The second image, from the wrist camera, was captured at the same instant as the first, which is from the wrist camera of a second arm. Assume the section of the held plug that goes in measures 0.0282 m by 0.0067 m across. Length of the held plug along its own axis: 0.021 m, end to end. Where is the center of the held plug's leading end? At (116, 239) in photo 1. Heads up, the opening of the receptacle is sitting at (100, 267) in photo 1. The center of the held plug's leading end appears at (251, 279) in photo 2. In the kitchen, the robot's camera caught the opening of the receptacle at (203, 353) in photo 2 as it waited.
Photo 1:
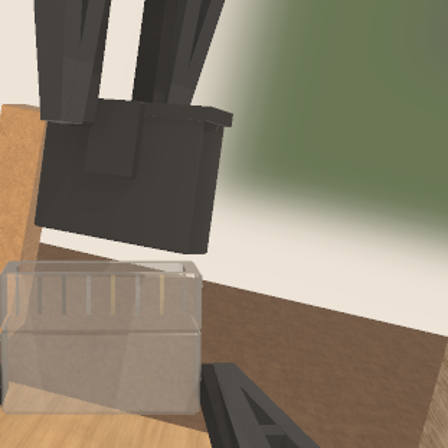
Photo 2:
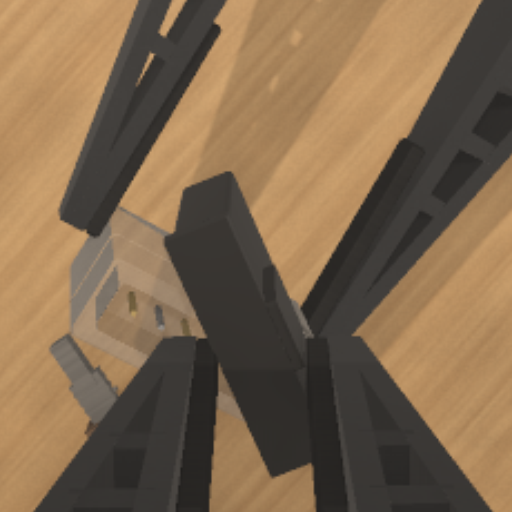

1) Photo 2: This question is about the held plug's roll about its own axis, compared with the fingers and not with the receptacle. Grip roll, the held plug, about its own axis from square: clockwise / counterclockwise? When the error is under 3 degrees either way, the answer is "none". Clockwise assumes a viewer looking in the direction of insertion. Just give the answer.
Counterclockwise
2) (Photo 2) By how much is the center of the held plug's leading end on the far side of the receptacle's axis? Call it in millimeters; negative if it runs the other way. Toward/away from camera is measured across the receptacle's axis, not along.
-10.9
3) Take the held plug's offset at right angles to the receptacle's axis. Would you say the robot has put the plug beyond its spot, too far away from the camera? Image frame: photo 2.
No
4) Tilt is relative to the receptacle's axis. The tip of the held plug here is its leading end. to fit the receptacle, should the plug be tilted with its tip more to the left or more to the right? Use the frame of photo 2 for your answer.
left
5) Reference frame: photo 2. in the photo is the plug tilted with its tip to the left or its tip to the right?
right
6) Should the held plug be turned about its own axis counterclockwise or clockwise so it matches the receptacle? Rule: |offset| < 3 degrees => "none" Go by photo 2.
Counterclockwise
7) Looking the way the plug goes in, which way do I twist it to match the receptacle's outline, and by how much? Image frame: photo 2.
Counterclockwise, 35°
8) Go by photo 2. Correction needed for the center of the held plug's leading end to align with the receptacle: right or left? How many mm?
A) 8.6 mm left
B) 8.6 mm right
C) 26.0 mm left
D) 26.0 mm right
A
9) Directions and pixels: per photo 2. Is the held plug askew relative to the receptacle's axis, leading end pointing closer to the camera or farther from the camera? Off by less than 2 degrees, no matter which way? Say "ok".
Farther
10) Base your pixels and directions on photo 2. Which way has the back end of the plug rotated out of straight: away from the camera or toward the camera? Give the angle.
Toward the camera, 3°
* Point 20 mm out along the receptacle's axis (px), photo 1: (100, 150)
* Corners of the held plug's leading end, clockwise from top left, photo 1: (32, 225), (57, 226), (208, 254), (186, 255)
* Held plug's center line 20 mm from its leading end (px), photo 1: (133, 108)
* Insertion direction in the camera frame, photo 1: [0.00, 0.99, 0.12]
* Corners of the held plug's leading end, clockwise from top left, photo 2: (180, 189), (231, 168), (318, 366), (269, 385)
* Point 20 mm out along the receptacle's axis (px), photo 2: (221, 428)
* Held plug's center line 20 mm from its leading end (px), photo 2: (249, 348)
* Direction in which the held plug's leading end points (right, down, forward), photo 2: [-0.03, -0.22, 0.98]
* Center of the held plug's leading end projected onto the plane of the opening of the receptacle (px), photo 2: (243, 259)
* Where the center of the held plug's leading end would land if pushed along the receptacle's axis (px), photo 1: (116, 285)
